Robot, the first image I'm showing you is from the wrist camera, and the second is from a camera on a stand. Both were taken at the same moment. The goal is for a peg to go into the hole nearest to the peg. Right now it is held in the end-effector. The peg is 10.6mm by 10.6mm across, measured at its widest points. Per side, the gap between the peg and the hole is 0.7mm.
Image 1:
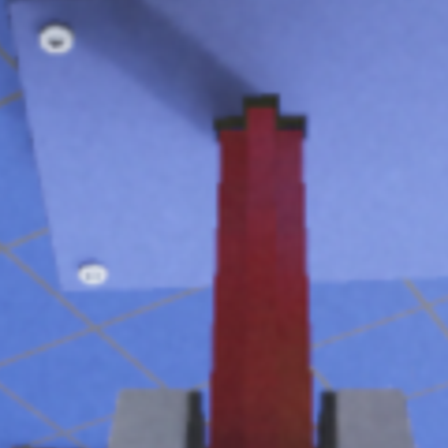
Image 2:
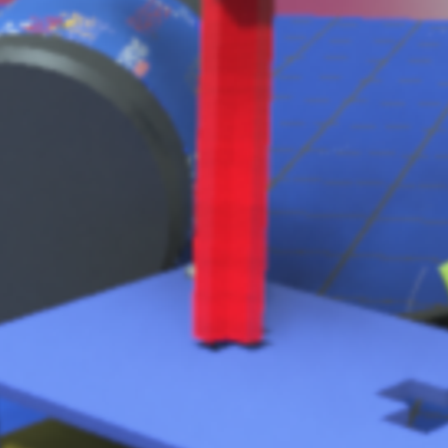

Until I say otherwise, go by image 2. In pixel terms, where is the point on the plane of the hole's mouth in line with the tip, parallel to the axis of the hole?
[226, 340]
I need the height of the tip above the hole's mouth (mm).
0.9
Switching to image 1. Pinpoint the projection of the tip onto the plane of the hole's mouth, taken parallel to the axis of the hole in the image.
[260, 136]
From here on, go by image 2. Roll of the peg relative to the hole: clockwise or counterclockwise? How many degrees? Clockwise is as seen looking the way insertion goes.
0°
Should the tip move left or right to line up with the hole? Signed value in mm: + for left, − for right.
-1.0
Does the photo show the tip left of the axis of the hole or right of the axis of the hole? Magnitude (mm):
1.0 mm left
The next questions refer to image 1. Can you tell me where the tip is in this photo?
[261, 141]
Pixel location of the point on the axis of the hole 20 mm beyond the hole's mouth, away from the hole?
[269, 250]
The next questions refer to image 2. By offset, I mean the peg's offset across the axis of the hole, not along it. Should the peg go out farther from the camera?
Yes
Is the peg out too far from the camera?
No
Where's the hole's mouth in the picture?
[233, 338]
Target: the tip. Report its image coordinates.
[226, 334]
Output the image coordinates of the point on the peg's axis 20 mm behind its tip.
[231, 194]
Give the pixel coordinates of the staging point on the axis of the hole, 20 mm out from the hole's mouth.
[231, 202]
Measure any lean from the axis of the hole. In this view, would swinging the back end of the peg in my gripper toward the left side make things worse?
No
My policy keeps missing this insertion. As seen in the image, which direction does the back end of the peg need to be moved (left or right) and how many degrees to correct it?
Left, 3 degrees
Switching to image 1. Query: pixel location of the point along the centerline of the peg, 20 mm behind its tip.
[261, 248]
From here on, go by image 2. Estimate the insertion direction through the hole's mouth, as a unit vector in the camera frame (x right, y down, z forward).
[0.01, 0.93, 0.37]
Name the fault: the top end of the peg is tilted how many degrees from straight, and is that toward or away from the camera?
7 degrees away from the camera
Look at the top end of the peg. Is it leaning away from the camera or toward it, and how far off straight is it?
Away from the camera, 7 degrees
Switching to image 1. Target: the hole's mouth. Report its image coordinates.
[261, 128]
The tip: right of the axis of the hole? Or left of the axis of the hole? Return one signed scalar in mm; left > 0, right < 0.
0.1
